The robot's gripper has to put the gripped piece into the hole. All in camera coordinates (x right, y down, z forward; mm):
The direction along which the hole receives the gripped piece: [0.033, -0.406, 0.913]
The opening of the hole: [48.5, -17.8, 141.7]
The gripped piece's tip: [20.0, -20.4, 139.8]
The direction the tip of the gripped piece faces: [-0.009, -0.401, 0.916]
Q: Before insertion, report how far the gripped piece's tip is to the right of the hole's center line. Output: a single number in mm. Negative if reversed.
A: -28

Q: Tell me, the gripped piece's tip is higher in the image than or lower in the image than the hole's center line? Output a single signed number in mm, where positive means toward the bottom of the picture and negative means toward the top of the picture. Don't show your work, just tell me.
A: -3

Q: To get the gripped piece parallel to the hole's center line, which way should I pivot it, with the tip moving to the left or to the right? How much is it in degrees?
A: right, 2 degrees

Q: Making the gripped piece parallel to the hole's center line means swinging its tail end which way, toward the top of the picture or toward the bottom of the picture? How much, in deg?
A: 0 degrees
